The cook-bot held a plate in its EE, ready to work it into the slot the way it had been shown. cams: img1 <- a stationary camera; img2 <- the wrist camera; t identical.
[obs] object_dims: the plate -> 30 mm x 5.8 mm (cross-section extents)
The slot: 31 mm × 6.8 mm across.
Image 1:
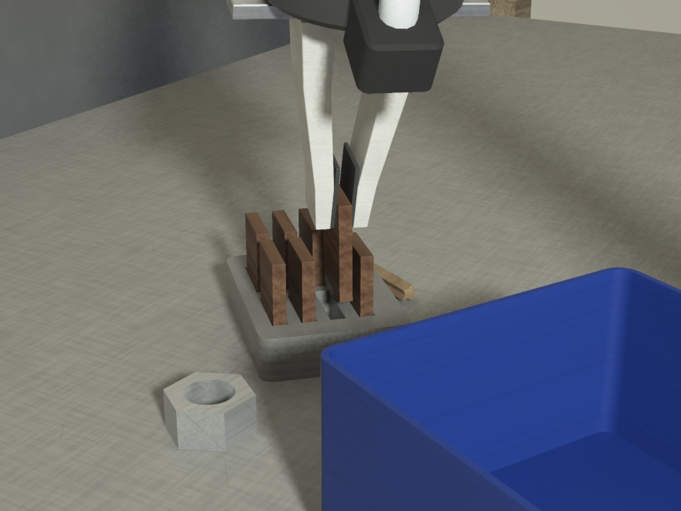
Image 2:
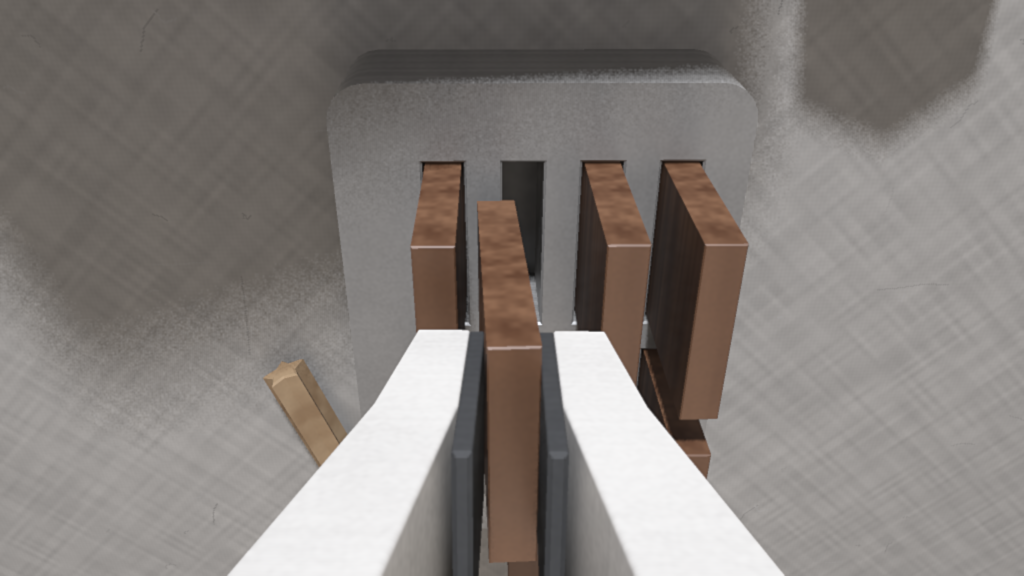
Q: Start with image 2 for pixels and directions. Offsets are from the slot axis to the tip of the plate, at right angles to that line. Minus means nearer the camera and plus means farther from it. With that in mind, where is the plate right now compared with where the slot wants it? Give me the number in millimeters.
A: +3.2 mm
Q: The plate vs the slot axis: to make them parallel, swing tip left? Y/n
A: no
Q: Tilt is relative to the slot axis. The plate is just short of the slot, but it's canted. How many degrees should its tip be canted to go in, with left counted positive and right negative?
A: -2.2°
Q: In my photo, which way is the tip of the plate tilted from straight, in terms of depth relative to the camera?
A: Away from the camera
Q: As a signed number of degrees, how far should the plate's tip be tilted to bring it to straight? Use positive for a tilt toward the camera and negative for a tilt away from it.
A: +5.1°
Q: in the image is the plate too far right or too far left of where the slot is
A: too far left
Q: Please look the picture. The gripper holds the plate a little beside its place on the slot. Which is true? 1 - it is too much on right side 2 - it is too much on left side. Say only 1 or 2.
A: 2
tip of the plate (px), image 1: [338, 286]
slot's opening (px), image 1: [330, 304]
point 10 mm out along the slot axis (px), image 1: [330, 284]
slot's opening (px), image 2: [522, 247]
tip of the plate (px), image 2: [495, 286]
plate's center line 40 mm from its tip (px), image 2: [510, 429]
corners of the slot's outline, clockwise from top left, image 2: [502, 162], [544, 162], [539, 323], [502, 323]
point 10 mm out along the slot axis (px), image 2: [524, 276]
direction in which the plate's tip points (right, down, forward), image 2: [-0.06, -0.43, 0.90]
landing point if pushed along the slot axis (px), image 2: [495, 265]
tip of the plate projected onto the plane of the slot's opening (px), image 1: [338, 300]
